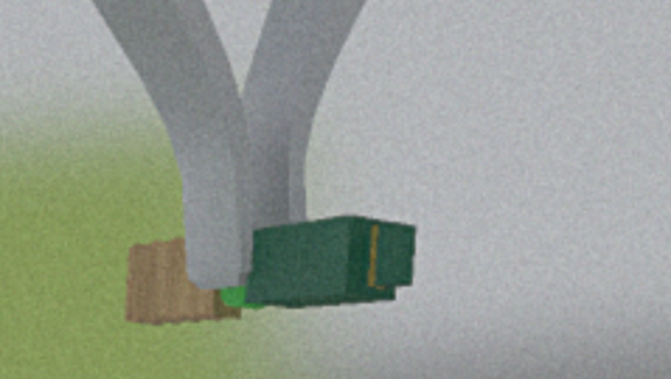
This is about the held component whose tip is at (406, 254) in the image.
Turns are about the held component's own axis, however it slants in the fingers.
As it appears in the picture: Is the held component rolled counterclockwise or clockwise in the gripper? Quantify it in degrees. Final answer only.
clockwise, 8.5°
